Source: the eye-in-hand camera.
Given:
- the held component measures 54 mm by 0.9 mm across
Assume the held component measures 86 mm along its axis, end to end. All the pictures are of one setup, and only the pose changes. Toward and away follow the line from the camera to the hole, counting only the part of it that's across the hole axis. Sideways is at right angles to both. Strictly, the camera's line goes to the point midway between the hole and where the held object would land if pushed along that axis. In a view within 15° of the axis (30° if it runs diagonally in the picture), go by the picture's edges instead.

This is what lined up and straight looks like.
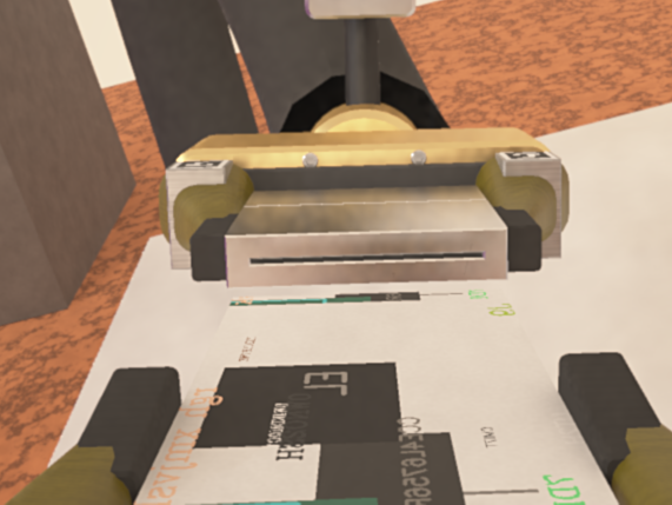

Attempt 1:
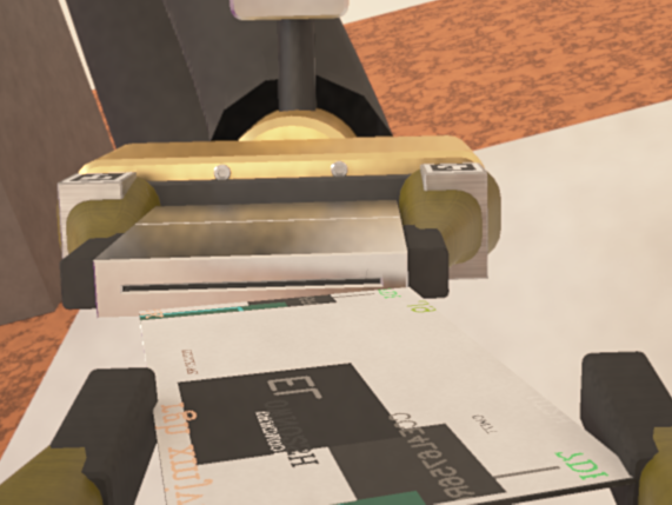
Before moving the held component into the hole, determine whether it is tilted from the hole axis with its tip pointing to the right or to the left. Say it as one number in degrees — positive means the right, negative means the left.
-15

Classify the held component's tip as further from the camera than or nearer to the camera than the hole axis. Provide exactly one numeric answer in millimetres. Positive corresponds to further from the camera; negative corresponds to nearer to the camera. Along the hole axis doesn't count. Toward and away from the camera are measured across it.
-2.5

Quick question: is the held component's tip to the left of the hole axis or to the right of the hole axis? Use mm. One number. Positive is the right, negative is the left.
6.4
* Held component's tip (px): [279, 300]
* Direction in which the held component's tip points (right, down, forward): [-0.30, -0.12, 0.95]
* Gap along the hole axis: 11.6 mm

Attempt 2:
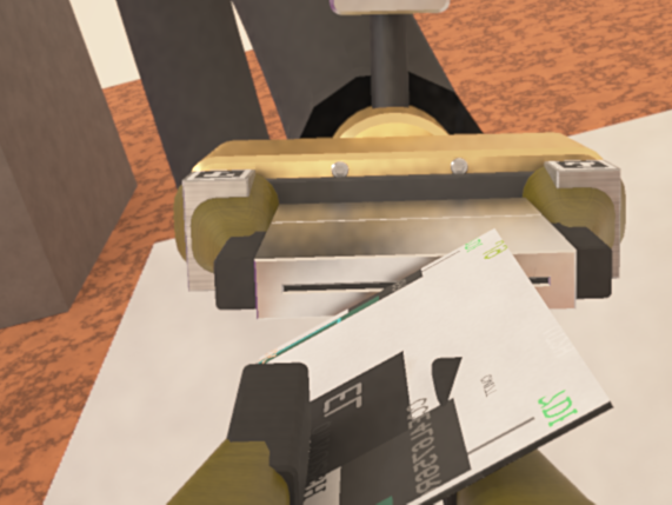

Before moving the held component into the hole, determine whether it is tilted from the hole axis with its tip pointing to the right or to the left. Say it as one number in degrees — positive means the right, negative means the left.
0

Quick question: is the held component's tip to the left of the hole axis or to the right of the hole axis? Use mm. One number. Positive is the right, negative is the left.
-8.1
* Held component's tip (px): [377, 294]
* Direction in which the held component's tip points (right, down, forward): [-0.03, -0.13, 0.99]
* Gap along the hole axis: 2.9 mm

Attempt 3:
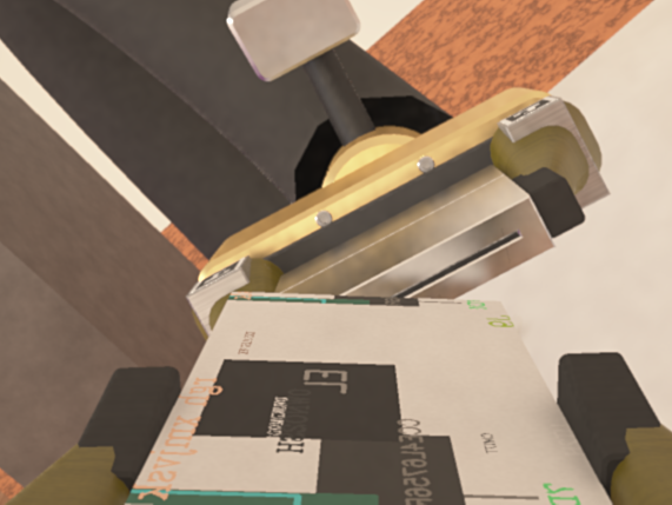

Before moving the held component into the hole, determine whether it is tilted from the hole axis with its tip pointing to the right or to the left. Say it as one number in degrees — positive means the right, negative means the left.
-1

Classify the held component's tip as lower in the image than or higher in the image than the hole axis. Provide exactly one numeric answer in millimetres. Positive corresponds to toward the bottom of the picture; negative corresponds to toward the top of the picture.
-1.7

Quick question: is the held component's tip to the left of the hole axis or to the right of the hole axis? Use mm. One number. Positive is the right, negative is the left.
-8.2
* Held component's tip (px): [367, 298]
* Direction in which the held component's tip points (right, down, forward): [-0.03, -0.11, 0.99]

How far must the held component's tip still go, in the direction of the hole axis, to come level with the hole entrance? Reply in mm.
Hard to tell from nearly end-on: probably 0 to 17 mm. A side view would settle it.

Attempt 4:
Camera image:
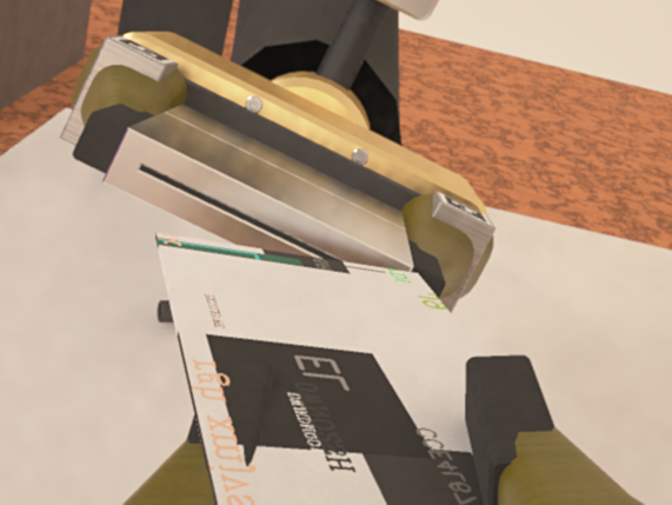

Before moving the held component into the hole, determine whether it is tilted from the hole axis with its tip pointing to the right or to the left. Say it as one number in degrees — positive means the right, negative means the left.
-17

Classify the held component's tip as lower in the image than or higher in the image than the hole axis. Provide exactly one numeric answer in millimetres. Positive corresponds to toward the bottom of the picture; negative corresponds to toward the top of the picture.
3.7

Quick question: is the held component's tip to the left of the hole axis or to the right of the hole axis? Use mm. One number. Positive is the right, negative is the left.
7.9
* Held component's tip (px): [293, 255]
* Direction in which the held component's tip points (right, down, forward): [-0.32, -0.29, 0.90]

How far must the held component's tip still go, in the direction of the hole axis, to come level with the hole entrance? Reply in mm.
Hard to tell from nearly end-on: probably 0 to 19 mm. A side view would settle it.

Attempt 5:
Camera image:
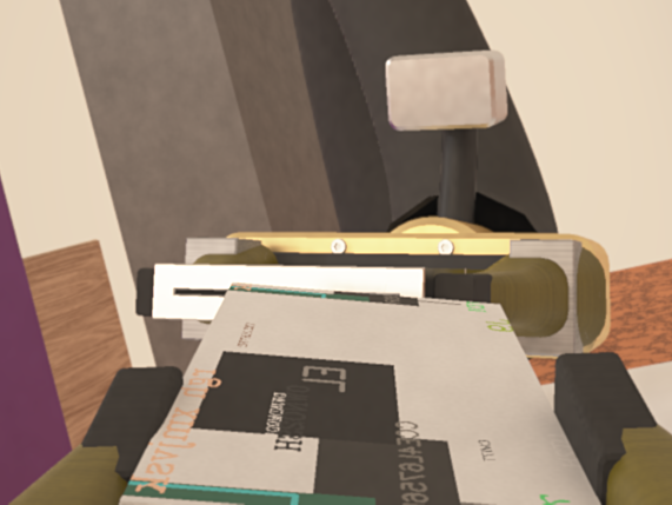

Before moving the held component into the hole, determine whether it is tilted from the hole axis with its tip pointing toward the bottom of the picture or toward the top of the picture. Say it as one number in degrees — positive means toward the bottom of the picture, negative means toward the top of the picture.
-16

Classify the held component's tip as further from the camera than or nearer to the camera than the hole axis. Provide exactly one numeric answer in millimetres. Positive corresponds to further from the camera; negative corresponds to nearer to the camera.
-24.3
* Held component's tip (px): [366, 295]
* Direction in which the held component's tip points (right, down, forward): [-0.03, -0.13, 0.99]
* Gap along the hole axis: 11.4 mm

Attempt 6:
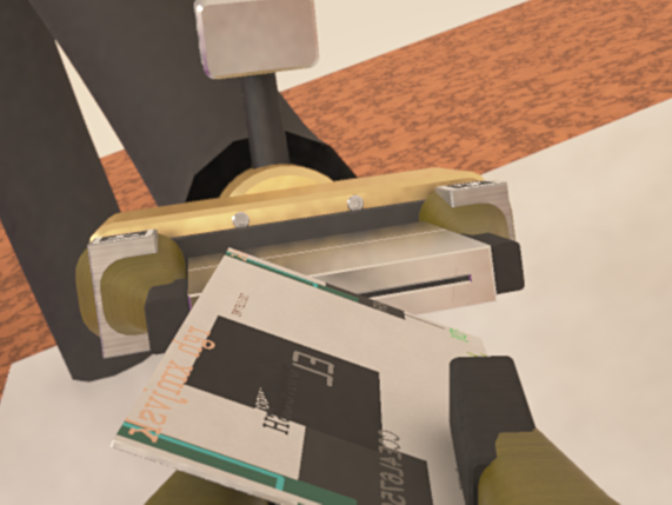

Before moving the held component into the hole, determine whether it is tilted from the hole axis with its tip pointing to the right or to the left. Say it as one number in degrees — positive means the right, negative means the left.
11

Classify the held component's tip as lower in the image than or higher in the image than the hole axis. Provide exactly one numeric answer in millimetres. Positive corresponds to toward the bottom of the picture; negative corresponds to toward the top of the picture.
-2.7

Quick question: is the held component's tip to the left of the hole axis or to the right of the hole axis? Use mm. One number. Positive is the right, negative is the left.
-0.5
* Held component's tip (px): [355, 295]
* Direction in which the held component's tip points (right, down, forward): [-0.03, -0.13, 0.99]

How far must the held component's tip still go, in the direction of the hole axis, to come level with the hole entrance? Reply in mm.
Hard to tell from nearly end-on: probably 0 to 19 mm. A side view would settle it.

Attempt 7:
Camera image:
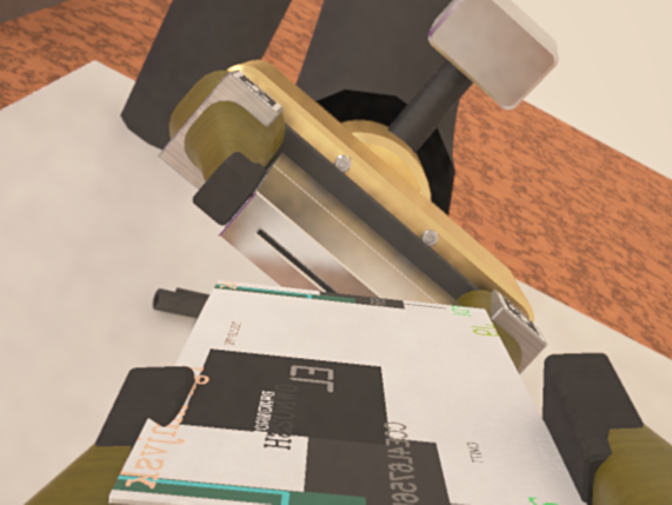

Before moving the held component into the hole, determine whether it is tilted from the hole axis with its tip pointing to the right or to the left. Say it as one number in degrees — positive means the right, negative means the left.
-2

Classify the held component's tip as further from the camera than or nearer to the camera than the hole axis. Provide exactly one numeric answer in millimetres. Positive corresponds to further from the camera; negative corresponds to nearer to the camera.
-6.7

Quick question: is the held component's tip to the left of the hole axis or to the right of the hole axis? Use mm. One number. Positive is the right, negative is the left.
-0.8
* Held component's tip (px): [352, 296]
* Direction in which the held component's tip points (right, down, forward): [-0.05, -0.12, 0.99]
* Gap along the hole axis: 10.3 mm
